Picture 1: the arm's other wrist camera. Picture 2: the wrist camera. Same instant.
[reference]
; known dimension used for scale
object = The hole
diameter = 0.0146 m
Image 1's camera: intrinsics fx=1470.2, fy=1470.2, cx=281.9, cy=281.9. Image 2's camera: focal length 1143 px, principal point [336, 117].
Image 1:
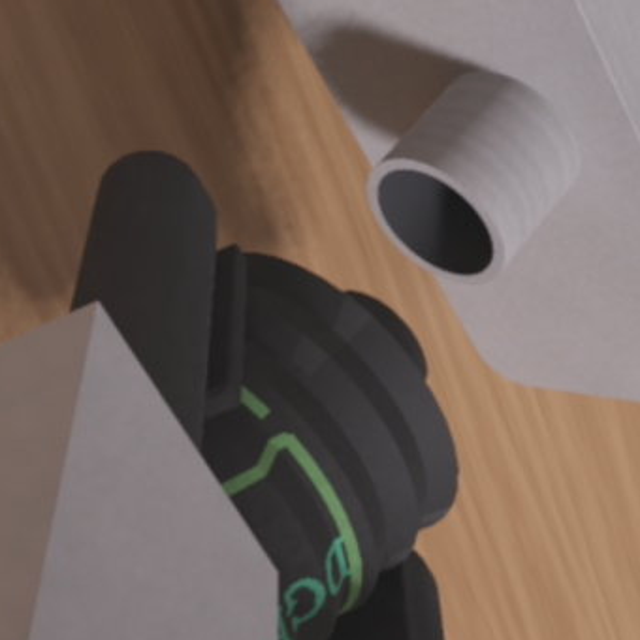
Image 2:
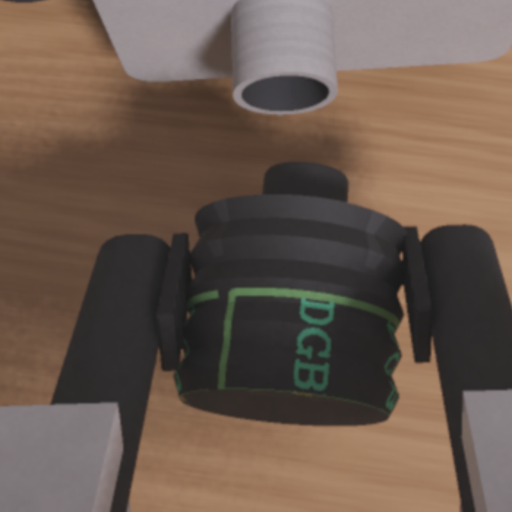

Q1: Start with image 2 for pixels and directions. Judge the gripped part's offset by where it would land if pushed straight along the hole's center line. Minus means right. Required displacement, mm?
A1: 2.8 mm

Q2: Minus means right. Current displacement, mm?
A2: -2.8 mm

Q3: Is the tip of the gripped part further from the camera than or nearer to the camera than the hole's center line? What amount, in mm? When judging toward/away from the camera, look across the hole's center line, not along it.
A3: Nearer, 2.0 mm

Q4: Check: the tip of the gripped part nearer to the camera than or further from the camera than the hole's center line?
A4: Nearer

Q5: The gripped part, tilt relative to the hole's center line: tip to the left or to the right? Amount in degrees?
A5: Right, 8 degrees
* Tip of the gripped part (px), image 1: [376, 343]
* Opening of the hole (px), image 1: [434, 223]
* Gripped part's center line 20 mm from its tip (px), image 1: [243, 465]
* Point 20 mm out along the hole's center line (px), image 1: [323, 352]
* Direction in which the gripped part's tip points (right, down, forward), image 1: [0.65, -0.55, 0.52]
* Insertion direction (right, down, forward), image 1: [0.60, -0.66, 0.46]
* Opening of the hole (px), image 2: [285, 94]
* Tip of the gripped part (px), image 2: [306, 176]
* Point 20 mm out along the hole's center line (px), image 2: [290, 209]
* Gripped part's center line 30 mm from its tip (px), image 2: [288, 366]
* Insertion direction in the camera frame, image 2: [-0.06, -0.92, 0.39]
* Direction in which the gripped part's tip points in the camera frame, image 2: [0.08, -0.92, 0.39]
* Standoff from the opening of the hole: 15.3 mm
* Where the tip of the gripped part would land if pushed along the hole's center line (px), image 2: [302, 88]
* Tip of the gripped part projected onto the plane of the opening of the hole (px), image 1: [459, 244]

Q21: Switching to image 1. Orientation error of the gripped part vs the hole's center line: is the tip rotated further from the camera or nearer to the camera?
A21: Further

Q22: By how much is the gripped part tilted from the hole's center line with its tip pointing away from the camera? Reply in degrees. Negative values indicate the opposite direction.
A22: 5
